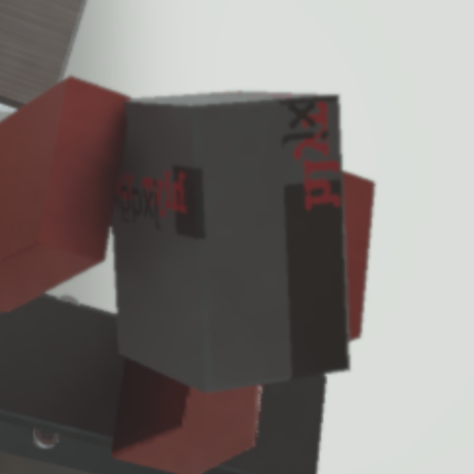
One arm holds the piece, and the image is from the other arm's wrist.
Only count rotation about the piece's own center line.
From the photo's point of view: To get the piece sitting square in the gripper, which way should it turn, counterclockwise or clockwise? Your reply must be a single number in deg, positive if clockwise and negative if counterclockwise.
22
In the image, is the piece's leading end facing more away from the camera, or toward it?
toward
